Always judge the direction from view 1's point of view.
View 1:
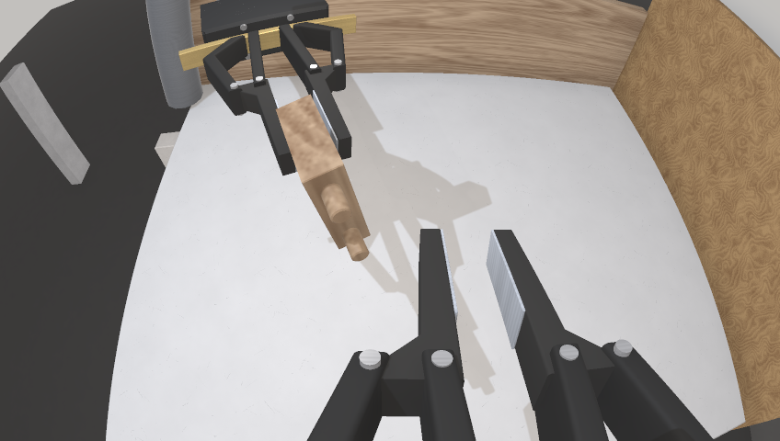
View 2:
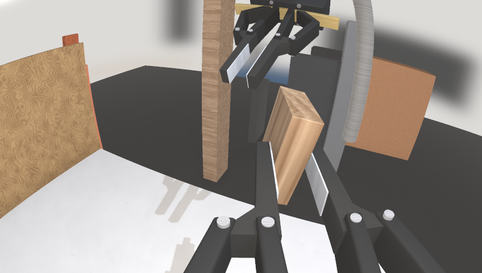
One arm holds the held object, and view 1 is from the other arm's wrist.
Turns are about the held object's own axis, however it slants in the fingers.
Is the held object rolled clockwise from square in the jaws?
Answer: no
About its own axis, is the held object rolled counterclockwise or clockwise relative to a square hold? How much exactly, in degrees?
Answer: 13° counterclockwise
